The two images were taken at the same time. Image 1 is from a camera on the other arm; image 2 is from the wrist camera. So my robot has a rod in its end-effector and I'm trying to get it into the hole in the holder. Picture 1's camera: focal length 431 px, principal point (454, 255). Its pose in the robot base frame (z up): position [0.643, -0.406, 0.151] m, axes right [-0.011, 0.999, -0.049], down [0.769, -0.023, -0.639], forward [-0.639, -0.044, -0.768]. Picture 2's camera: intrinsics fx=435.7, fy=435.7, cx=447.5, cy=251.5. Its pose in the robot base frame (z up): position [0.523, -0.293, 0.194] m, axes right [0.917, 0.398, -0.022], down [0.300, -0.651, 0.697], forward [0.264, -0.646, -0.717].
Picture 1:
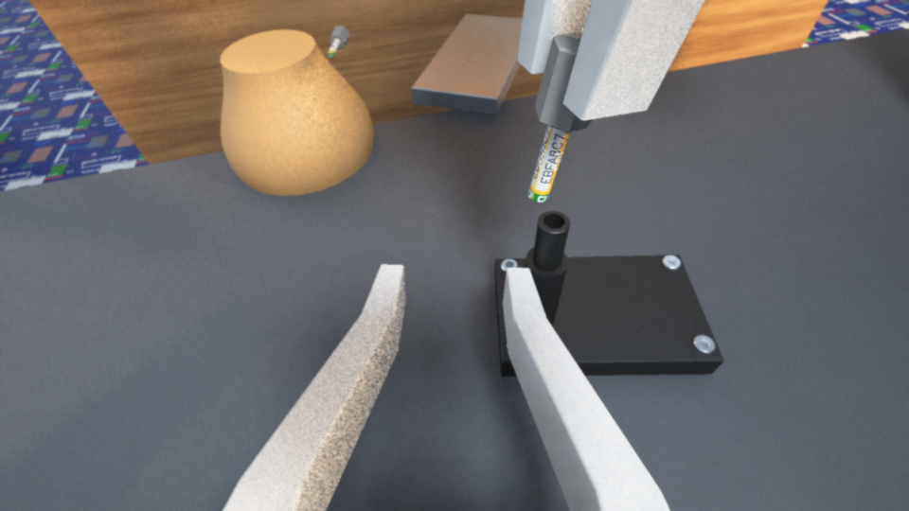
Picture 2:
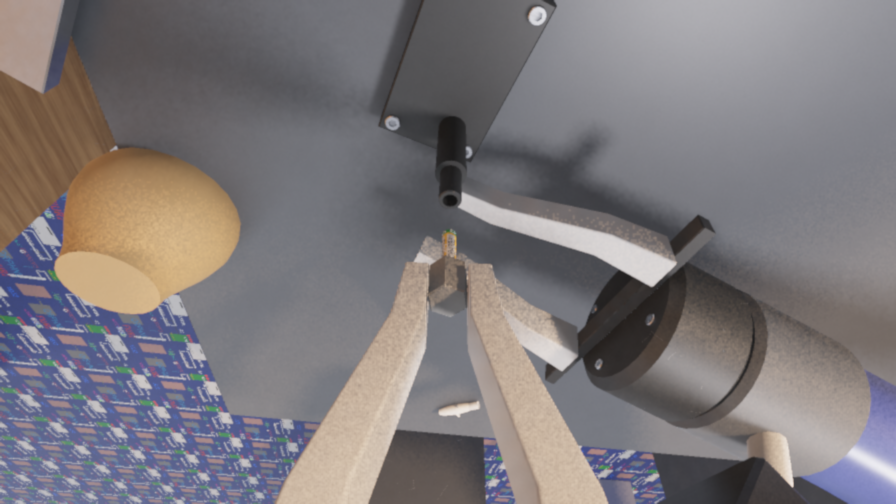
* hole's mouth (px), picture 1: (554, 221)
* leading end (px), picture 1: (537, 197)
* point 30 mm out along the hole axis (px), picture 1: (571, 125)
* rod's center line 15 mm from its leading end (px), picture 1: (553, 145)
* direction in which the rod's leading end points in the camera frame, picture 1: [-0.11, 0.68, 0.73]
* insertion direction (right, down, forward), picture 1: [0.05, 0.64, 0.77]
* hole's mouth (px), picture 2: (450, 200)
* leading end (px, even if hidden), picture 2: (449, 234)
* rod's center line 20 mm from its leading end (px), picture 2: (448, 267)
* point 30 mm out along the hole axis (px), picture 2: (448, 258)
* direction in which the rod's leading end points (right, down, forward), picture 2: [0.02, -0.57, 0.82]
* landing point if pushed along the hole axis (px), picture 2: (450, 214)
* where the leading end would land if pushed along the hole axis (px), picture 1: (533, 228)

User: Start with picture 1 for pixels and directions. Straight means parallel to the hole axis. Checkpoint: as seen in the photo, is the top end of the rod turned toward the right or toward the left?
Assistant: right

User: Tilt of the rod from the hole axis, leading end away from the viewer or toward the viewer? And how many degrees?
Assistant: 5.5° toward

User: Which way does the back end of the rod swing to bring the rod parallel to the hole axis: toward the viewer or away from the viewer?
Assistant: toward

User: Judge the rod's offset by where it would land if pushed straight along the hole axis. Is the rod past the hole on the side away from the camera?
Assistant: No

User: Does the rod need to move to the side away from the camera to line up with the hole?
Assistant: Yes
